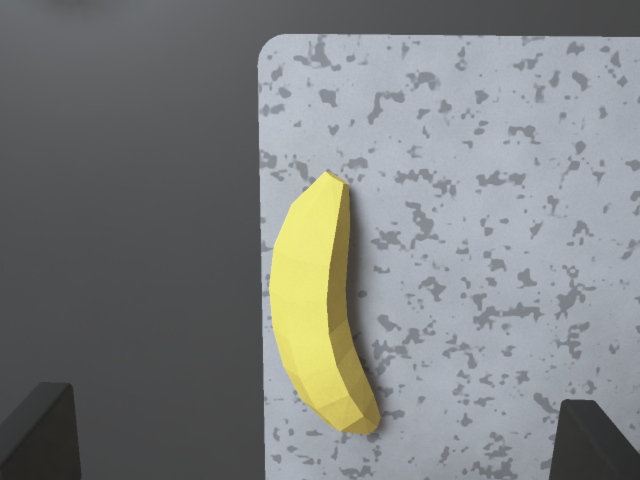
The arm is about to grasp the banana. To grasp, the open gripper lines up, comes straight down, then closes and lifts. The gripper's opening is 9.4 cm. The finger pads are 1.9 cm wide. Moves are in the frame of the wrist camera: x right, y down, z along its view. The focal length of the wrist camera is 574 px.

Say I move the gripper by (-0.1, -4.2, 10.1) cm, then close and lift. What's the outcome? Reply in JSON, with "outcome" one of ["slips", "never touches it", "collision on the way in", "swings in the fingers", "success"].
{"outcome": "success"}

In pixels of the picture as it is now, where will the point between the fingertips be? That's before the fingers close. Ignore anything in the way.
(316, 233)

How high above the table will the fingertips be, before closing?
0.6 cm
